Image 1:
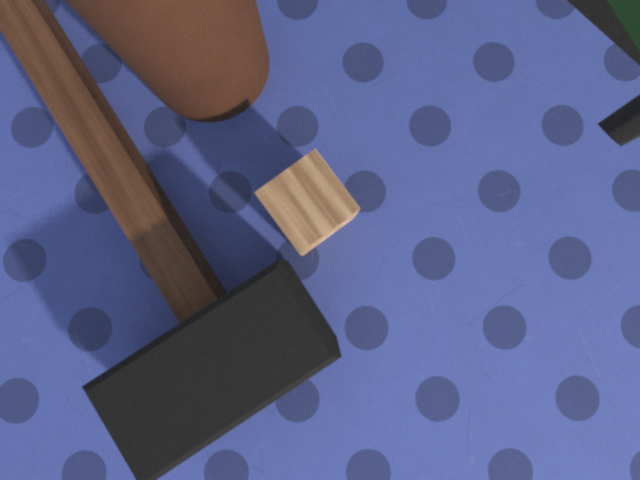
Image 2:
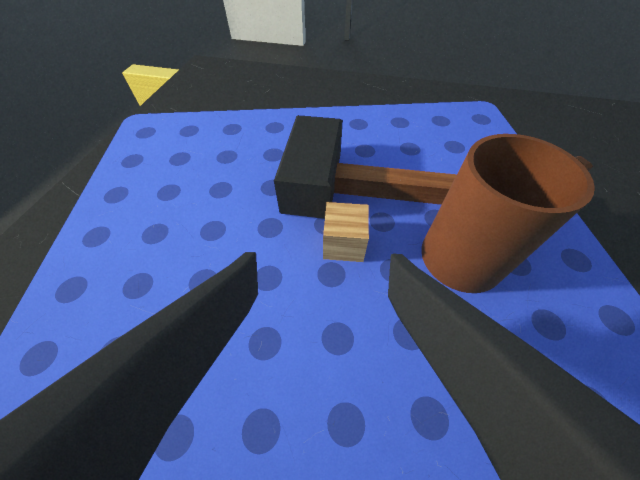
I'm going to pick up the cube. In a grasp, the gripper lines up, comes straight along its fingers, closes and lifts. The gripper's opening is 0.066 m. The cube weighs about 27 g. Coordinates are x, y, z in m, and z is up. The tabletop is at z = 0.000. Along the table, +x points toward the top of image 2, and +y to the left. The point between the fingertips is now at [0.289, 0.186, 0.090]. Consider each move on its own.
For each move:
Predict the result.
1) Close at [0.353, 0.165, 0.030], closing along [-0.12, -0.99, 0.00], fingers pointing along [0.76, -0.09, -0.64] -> It's held firmly, and lifts cleanly.
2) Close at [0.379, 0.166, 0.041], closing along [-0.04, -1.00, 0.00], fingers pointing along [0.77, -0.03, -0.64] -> It's held firmly, and lifts cleanly.
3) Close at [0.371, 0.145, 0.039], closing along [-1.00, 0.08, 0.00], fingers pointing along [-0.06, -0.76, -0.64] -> It's held firmly, and lifts cleanly.
